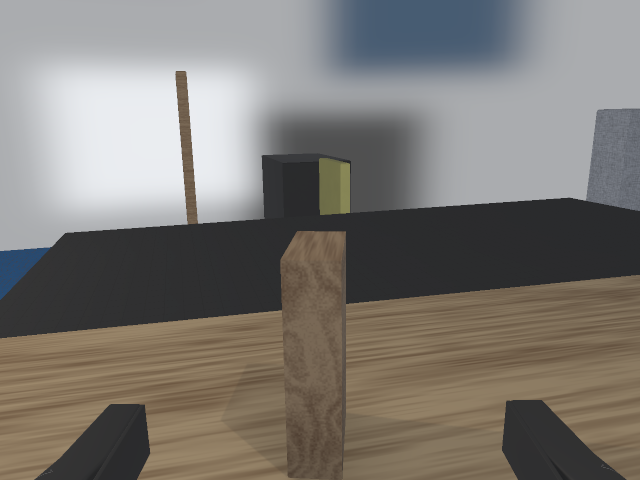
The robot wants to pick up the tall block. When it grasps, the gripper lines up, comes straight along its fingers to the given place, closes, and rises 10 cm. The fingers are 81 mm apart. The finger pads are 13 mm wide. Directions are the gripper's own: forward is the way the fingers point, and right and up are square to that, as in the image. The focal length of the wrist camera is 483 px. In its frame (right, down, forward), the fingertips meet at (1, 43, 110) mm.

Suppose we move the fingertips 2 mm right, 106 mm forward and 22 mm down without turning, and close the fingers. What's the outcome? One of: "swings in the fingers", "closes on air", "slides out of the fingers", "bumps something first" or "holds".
holds

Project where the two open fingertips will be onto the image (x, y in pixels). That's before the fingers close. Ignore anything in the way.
(239, 324) and (418, 322)

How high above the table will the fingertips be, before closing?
60 mm
